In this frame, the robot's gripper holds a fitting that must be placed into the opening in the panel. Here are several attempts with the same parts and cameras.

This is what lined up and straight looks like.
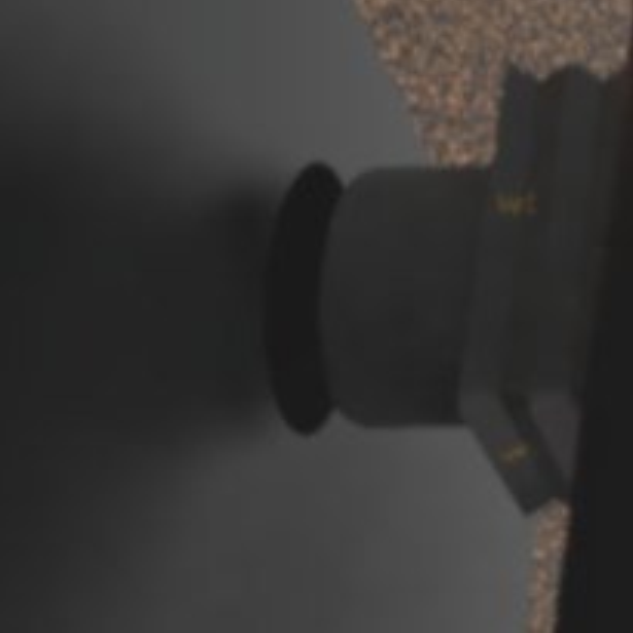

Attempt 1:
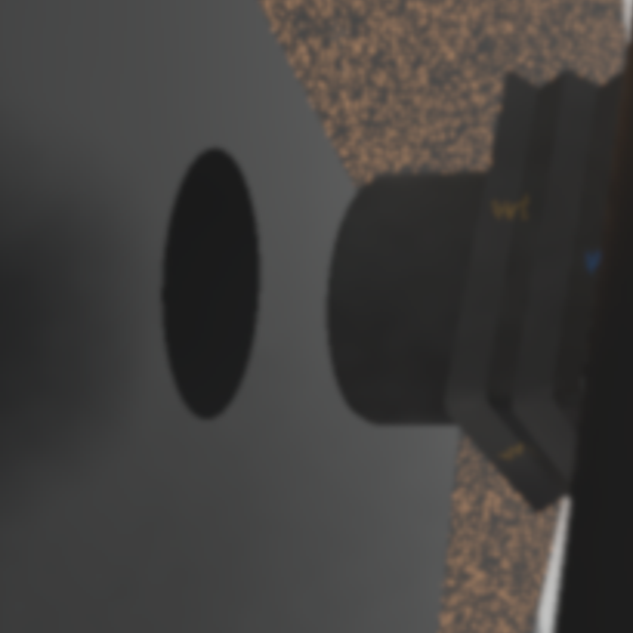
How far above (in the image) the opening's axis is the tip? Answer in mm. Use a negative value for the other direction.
-1.1
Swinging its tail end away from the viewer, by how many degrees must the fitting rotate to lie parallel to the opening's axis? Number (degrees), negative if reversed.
8

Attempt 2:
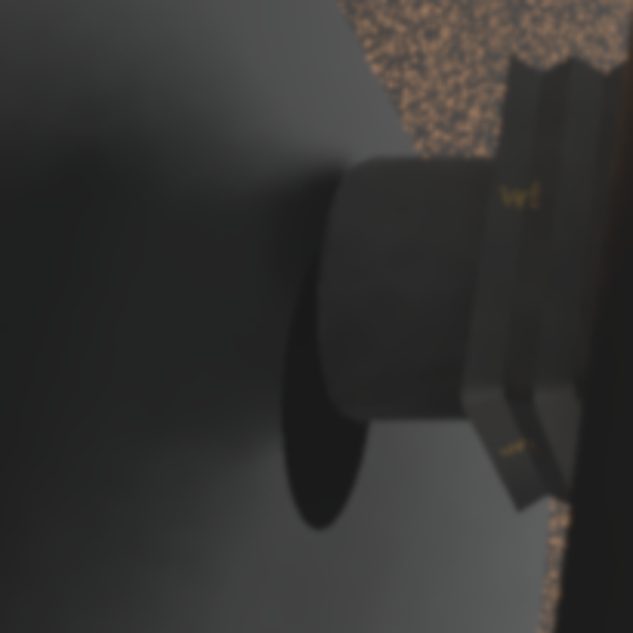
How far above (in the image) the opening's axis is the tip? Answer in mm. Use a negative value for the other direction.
4.3
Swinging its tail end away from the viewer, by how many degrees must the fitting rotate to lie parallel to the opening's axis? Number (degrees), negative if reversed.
-1

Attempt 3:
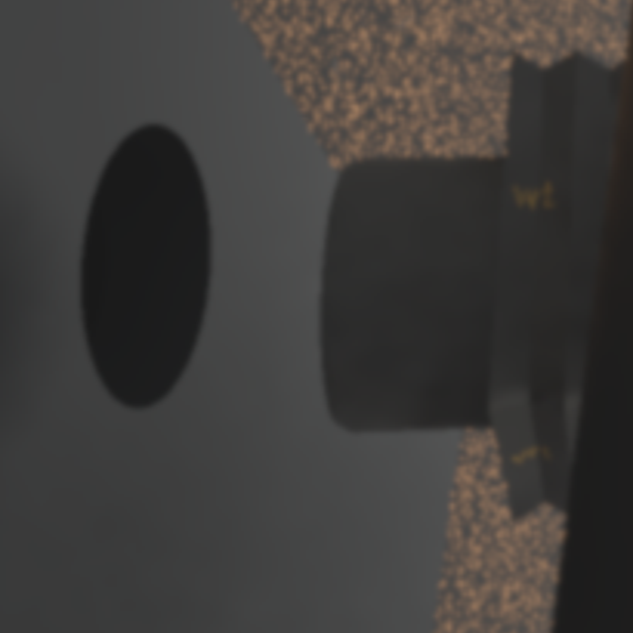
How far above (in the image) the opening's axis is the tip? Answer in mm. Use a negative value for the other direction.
-1.4
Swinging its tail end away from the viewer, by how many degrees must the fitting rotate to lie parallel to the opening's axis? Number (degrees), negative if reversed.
-9

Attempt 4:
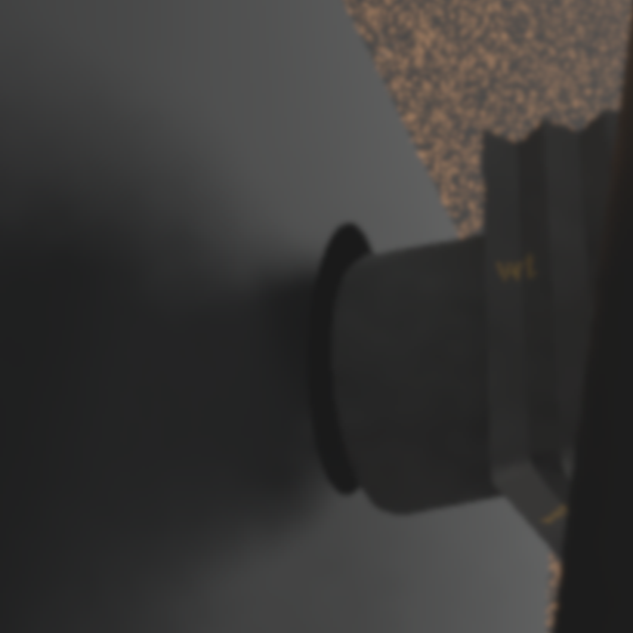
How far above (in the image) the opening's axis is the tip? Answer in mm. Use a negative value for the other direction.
-1.4
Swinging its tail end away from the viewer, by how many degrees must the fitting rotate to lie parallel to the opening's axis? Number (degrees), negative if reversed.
2

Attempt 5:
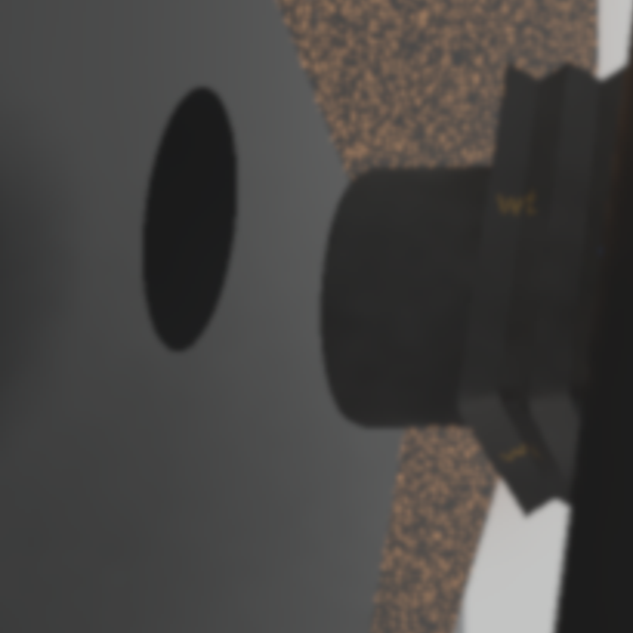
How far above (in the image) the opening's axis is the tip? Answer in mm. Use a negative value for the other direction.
-3.4
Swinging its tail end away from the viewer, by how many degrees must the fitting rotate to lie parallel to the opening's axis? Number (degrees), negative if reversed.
4

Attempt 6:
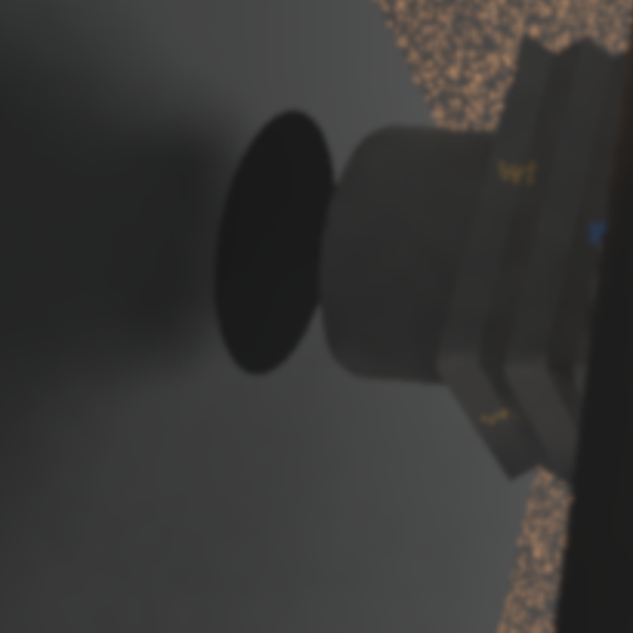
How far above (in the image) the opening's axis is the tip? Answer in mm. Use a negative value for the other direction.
0.0
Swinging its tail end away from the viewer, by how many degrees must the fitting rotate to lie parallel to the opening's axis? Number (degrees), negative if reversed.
0

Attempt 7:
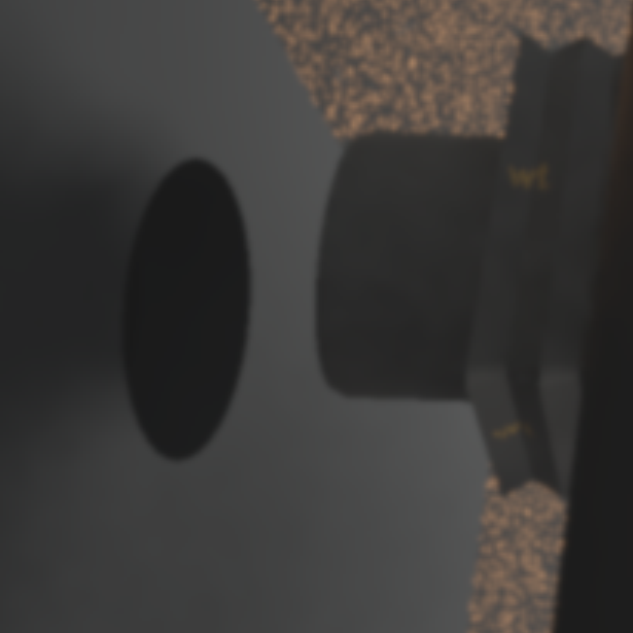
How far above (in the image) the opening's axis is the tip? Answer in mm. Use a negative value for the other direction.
1.9
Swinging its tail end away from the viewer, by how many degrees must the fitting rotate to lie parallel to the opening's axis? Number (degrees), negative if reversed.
-5
